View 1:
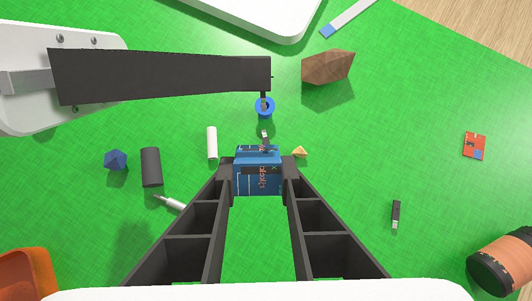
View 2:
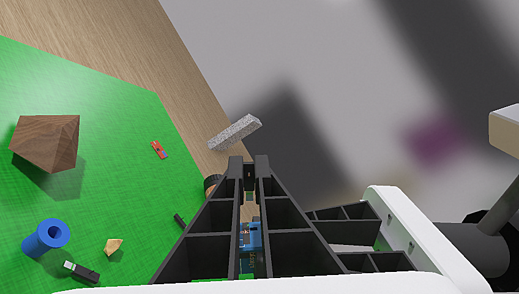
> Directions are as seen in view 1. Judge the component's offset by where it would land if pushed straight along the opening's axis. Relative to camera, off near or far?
Far

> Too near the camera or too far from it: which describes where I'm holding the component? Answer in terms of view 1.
Too far from it.
